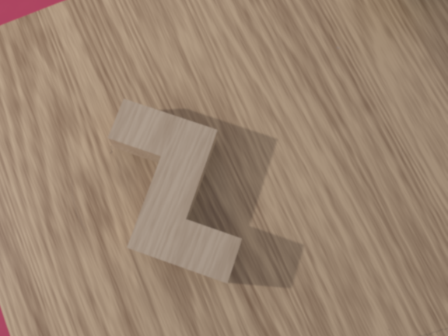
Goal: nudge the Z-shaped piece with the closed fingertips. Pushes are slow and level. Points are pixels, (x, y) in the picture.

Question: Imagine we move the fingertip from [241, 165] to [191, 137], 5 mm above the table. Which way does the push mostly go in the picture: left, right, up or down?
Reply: left

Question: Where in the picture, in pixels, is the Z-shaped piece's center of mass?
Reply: [174, 190]

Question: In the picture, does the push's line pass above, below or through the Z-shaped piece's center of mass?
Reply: Above it

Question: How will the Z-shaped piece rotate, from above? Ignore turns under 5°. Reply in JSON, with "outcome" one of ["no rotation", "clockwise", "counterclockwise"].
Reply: {"outcome": "counterclockwise"}
